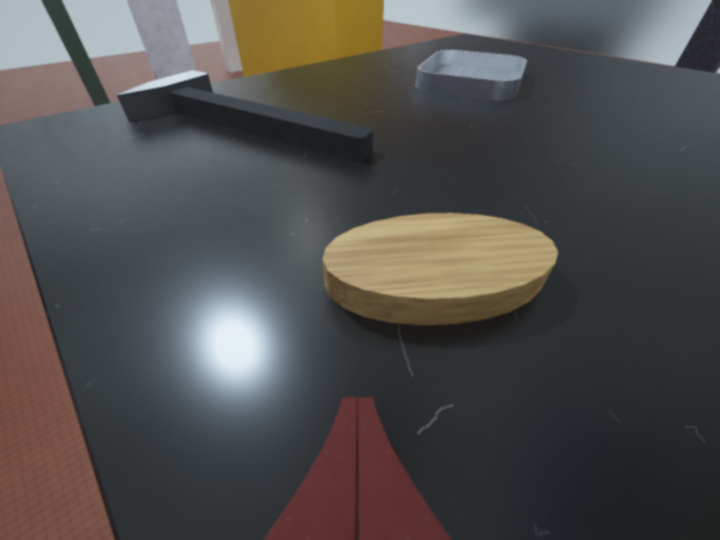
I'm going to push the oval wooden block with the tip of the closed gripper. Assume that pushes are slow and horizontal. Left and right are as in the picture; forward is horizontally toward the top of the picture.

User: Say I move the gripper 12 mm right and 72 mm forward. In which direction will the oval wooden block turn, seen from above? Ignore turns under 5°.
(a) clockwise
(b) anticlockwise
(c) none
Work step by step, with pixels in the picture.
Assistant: The push goes from (357, 408) to (380, 276).
In the picture, it goes mostly up.
The center of mass is at (438, 263).
The push's line passes left of the center of mass.
Pushing up, left of the center of mass, turns it clockwise.
Answer: a

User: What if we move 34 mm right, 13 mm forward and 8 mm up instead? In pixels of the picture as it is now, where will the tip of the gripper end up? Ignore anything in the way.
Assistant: (443, 366)

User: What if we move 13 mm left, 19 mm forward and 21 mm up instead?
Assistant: (323, 334)

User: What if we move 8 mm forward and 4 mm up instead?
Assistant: (357, 383)

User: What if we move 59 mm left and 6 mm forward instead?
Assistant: (208, 393)
